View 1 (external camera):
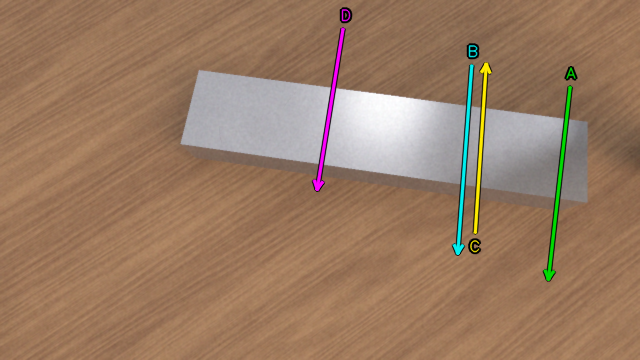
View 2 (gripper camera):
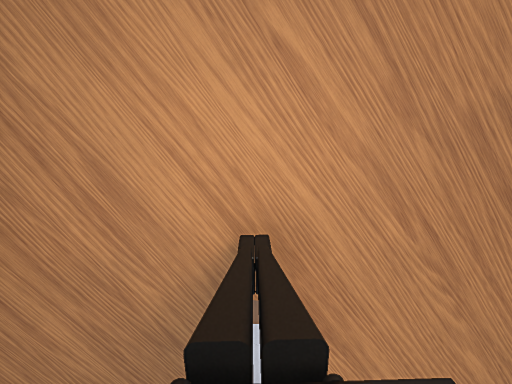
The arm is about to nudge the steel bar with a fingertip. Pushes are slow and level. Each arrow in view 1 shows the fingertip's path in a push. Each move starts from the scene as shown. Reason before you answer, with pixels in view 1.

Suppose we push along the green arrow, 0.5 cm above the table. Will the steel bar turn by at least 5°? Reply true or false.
Center of mass: (380, 140)
Path: (570, 87) to (548, 279)
Looking along the push, its line passes 7.9 cm left of the center of mass.
Pushing on the left turns it clockwise.
Answer: true

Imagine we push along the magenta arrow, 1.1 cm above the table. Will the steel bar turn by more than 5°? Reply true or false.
Center of mass: (380, 140)
Path: (342, 29) to (317, 189)
Looking along the push, its line passes 2.4 cm right of the center of mass.
Pushing on the right turns it counterclockwise.
Answer: true

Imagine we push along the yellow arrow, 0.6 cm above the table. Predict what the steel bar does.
Center of mass: (380, 140)
Path: (475, 232) to (486, 64)
Looking along the push, its line passes 4.4 cm right of the center of mass.
Pushing on the right turns it counterclockwise.
Answer: It slides, and turns counterclockwise by about 45° (seen from above).
